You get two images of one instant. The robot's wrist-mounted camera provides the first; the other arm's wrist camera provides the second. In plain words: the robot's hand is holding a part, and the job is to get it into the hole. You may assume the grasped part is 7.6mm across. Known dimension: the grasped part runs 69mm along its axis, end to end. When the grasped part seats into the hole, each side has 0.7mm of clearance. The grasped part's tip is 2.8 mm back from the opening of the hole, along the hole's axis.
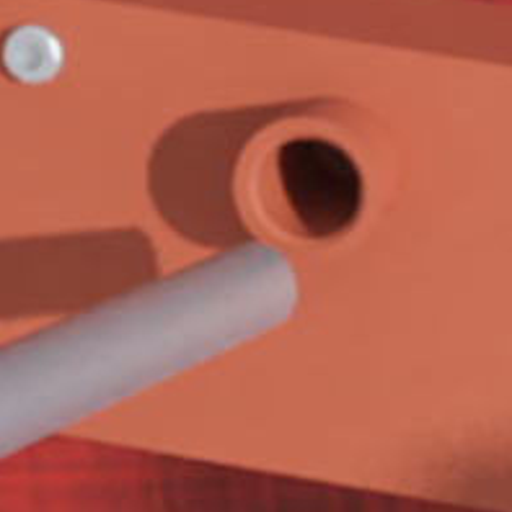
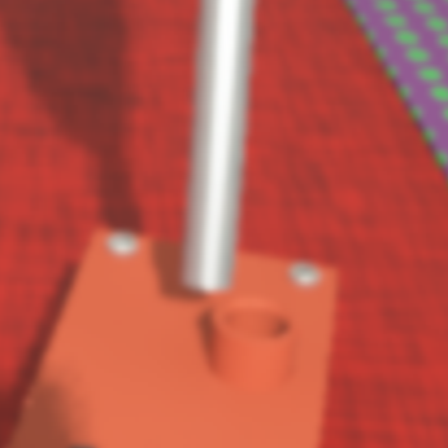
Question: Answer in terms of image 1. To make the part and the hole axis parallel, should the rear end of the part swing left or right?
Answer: Right

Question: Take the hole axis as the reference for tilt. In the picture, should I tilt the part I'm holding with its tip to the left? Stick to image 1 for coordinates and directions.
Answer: Yes

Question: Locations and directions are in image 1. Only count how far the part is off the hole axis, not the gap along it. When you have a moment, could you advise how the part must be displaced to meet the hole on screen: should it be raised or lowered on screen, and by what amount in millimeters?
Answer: Raised, 7.6 mm
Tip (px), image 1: (258,284)
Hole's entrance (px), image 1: (307,190)
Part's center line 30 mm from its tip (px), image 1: (19,391)
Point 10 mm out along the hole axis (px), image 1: (276,222)
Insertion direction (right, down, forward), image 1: [0.11, -0.25, 0.96]
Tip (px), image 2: (206,284)
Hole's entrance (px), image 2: (256,319)
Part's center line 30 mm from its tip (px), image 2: (222,73)
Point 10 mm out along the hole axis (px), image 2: (265,258)
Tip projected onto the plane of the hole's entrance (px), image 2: (204,300)
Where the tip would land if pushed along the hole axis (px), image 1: (267,274)
